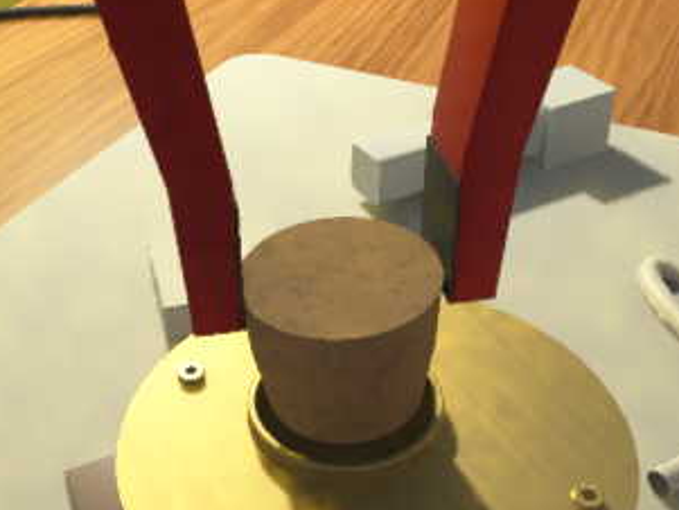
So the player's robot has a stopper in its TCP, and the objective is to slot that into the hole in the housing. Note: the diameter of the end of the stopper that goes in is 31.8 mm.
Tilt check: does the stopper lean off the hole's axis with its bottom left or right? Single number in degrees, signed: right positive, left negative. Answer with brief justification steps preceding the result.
Bottom at (345, 388)
20 mm back along its center line: (340, 298)
If it were straight, that would be at (346, 297)
The difference has a component of 5.8 px left
At about 6.02 px/mm, that's 5.8 / 6.02 = 1.0 mm
Its rear end leans asin(1.0 / 20) = 3° that way, so its bottom points right
So: 3
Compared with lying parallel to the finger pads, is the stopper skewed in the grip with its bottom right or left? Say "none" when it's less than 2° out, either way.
right
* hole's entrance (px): (345, 397)
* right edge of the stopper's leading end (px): (422, 386)
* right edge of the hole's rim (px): (436, 398)
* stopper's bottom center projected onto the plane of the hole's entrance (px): (345, 397)
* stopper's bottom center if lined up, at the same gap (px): (345, 388)
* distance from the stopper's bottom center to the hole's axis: 0.0 mm
